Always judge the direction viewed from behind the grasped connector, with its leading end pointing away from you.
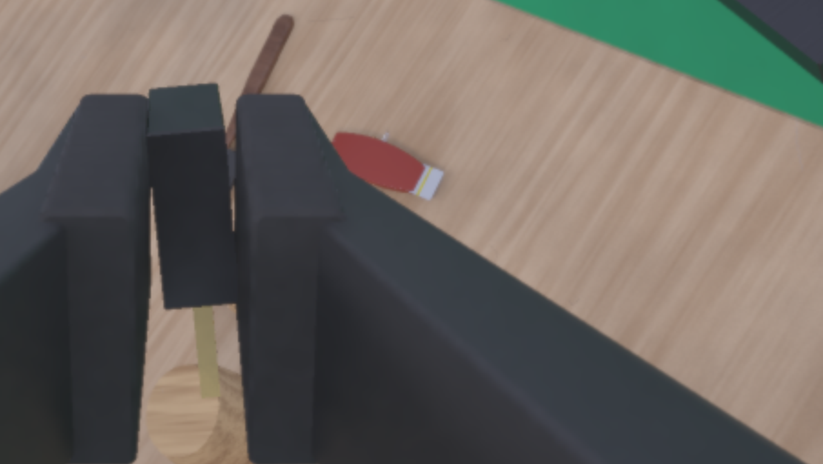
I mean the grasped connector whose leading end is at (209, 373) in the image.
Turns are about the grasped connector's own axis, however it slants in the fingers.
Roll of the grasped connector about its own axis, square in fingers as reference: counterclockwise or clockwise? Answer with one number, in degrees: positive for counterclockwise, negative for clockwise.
1
